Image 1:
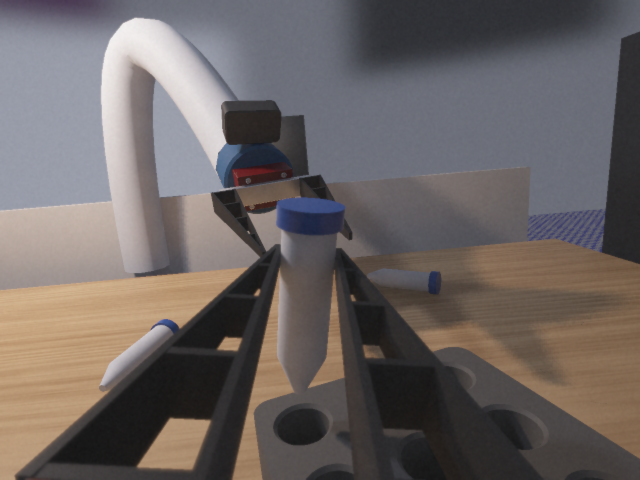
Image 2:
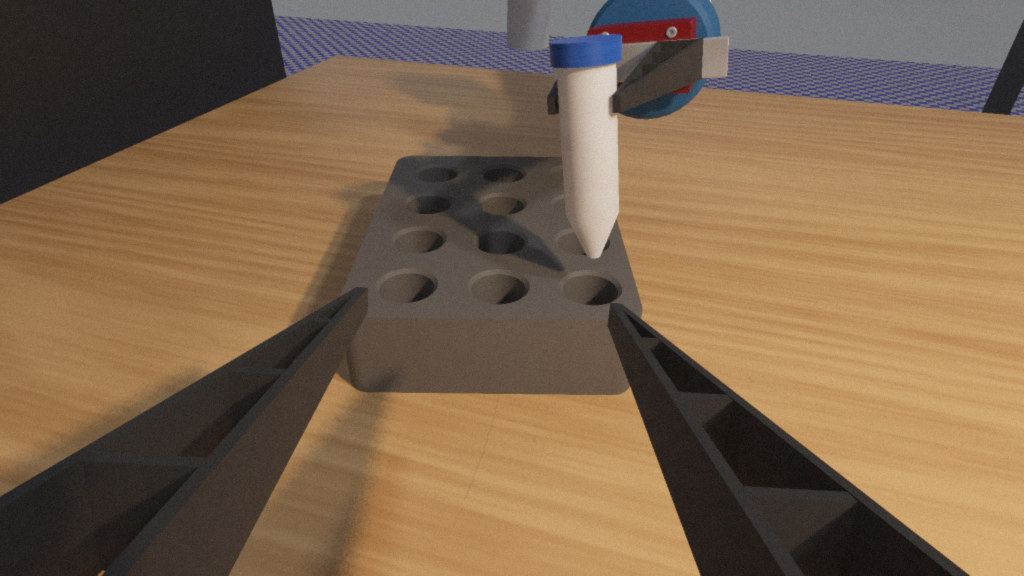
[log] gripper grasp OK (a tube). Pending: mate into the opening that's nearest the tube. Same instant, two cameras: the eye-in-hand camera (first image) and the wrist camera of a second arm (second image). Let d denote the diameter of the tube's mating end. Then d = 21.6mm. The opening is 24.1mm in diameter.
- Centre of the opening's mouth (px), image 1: [303, 422]
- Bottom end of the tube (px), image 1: [299, 390]
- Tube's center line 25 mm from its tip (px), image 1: [302, 342]
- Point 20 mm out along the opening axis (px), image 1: [299, 383]
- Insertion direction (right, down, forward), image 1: [0.08, 0.97, 0.22]
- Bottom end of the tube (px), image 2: [593, 255]
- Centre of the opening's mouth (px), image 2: [590, 287]
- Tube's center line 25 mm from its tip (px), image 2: [591, 199]
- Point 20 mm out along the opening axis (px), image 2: [594, 247]
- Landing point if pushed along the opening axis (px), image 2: [590, 287]
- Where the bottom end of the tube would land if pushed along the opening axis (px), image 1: [302, 421]
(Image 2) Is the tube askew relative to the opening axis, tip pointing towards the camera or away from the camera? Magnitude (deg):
7° towards
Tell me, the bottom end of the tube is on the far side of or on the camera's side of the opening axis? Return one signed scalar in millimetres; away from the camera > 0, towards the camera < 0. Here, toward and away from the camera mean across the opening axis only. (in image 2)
-1
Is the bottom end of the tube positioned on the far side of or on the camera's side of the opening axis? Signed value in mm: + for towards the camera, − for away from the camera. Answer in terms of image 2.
1
